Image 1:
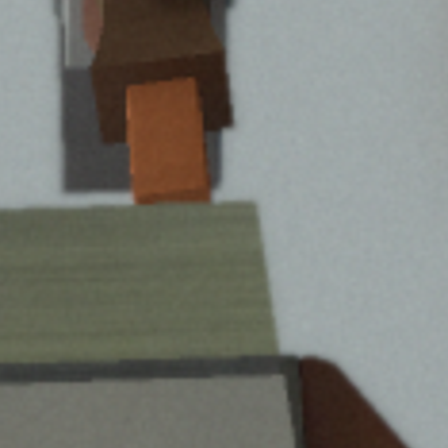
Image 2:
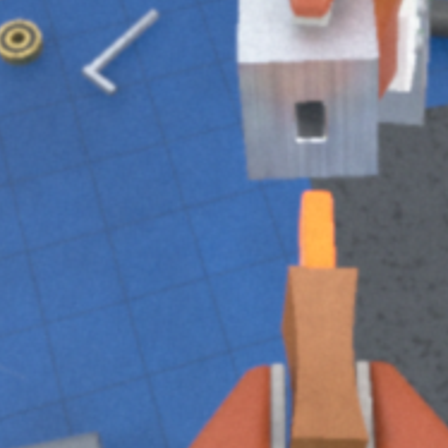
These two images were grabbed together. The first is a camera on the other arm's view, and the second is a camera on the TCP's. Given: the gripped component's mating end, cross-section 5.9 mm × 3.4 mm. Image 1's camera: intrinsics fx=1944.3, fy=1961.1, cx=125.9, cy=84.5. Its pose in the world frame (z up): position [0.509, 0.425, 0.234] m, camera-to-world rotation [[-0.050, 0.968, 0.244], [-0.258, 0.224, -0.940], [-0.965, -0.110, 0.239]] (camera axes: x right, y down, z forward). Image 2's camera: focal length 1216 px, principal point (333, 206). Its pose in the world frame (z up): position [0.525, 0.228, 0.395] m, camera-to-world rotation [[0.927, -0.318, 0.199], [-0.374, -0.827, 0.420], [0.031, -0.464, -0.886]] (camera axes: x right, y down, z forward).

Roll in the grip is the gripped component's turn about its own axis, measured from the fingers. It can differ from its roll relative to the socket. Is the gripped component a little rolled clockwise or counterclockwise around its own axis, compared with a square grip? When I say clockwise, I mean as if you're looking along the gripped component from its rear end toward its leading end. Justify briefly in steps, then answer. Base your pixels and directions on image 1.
Across its leading end, its midline runs from (134, 213) to (213, 203)
Square in the fingers, that would run from (134, 209) to (213, 207)
So it's rolled about 7° clockwise
Answer: clockwise
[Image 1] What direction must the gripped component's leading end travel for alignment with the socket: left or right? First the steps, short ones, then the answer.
Leading end at (174, 208), socket at (116, 300)
Gap along the axis ≈ 10.6 mm
Pushed straight in, it lands at (182, 300)
Its miss has a component of 66.4 px right
Scale that way ≈ 14.29 px/mm
Offset = 66.4 / 14.29 = 4.6 mm
Answer: left
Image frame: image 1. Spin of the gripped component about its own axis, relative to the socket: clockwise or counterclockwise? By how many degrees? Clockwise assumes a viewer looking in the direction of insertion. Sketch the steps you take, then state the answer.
Across its leading end, its midline runs from (134, 213) to (213, 203)
Matched to the socket, that would run from (134, 209) to (213, 207)
So it's rolled about 7° clockwise
Answer: clockwise, 7°
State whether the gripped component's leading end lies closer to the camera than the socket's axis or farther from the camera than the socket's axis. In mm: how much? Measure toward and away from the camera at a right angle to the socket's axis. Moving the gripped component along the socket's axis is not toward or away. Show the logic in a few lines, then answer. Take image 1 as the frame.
Image 1: leading end at (174, 208), socket at (116, 300)
Image 2: leading end at (315, 208), socket at (310, 121)
Let g be the gap along the axis, d the offset away from image 1's camera, and s the offset to the right in image 1
s ≈ 4.6 mm
In image 1 it looks 6.5 mm out along the axis: 0.64 g - 0.77 d + 0.02 s = 6.5
In image 2 it looks 0.2 mm across the axis (right is positive): 1.0 d - 0.06 s = 0.2
Solving: g = 10.6 mm, d = 0.5 mm
Answer: farther, 0.5 mm
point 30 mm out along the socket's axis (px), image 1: (103, 64)
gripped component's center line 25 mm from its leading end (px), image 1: (156, 29)
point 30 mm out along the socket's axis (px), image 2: (317, 307)
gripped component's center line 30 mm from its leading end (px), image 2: (322, 414)
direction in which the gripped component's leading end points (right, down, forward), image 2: [-0.04, -0.71, 0.70]
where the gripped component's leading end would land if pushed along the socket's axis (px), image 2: (312, 149)
